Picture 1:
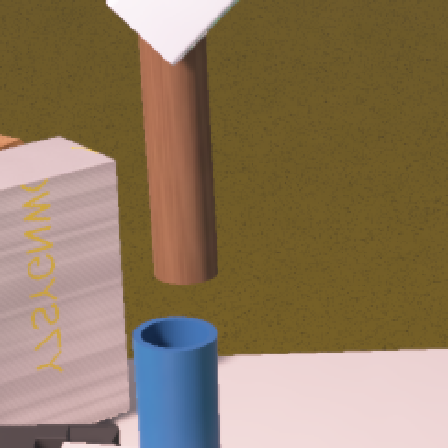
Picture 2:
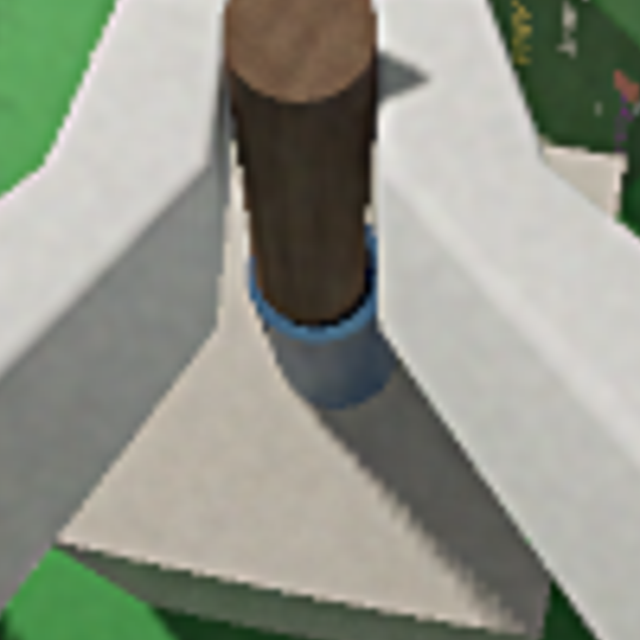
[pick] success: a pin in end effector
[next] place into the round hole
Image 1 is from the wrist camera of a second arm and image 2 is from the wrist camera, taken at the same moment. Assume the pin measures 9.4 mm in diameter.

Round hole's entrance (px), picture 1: (175, 333)
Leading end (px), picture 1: (186, 273)
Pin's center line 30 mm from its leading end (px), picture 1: (174, 71)
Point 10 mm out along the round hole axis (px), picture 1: (172, 272)
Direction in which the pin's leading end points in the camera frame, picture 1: [0.00, 0.89, 0.45]
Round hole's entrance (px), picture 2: (317, 272)
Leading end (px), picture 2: (309, 268)
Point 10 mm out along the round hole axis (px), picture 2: (310, 244)
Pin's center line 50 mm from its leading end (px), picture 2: (300, 59)
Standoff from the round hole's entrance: 9.7 mm
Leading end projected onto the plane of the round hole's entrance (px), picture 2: (316, 295)
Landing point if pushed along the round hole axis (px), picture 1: (188, 333)

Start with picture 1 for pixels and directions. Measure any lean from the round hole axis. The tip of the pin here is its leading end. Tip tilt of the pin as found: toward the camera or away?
As found, the tip is tilted 2.9° toward the camera.

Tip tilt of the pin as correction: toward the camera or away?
As correction, the tip should be tilted 2.9° away from the camera.

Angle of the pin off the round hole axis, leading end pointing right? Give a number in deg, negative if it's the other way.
1.1

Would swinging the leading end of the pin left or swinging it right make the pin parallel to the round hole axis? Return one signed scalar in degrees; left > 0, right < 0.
1.1

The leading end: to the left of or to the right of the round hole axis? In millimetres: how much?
Right, 2.0 mm

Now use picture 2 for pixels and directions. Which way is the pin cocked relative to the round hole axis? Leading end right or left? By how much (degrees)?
Left, 2.9 degrees

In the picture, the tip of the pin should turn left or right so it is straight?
right
